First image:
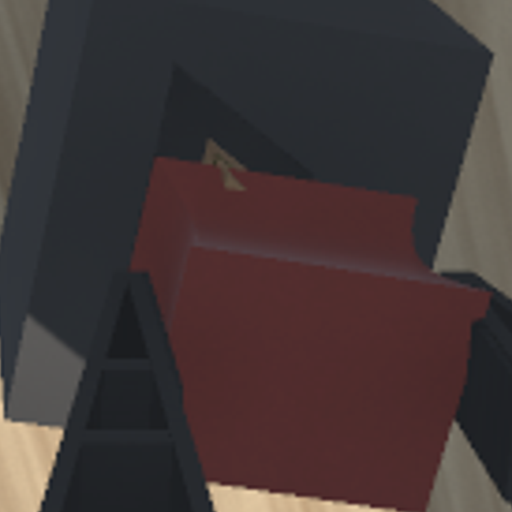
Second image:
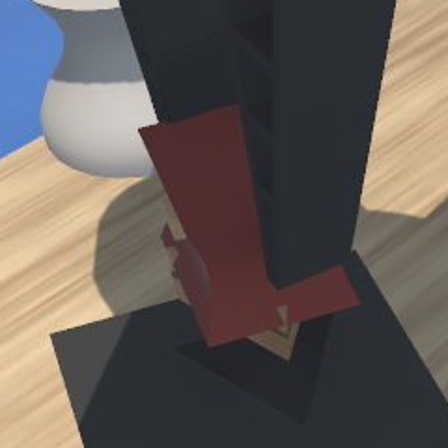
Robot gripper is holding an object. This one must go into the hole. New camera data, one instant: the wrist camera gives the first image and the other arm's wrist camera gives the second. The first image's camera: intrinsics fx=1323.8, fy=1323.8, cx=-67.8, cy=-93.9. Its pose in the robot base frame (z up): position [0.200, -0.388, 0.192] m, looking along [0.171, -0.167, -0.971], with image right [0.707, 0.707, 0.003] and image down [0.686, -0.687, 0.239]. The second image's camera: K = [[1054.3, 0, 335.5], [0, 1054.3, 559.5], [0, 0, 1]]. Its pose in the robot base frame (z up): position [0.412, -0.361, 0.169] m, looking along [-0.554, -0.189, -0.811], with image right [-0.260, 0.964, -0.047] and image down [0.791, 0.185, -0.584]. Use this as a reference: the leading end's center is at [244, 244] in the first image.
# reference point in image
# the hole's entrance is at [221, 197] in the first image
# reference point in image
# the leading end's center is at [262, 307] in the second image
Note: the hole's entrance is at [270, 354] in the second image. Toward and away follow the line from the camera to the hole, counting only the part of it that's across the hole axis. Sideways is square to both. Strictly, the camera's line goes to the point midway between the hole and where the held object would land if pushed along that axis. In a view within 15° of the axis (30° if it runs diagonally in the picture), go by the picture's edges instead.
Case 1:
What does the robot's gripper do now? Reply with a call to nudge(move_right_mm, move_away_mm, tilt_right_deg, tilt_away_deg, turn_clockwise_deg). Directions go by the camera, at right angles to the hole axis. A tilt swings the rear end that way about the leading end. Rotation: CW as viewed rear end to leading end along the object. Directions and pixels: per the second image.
nudge(0.3, 0.4, 0, 0, 0)
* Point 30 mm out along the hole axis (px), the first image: [282, 325]
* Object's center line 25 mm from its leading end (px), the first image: [301, 364]
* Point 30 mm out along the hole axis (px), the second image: [251, 213]
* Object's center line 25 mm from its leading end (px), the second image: [245, 180]
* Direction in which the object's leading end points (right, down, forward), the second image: [0.05, 0.58, 0.81]
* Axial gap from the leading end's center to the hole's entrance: 11.4 mm
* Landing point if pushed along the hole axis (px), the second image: [268, 356]
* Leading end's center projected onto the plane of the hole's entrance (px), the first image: [223, 200]

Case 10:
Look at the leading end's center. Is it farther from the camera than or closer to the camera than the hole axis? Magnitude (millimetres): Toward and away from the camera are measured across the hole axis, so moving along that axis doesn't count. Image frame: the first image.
Farther, 0.5 mm

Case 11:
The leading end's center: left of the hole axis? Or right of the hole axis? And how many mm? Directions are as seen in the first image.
Right, 0.1 mm
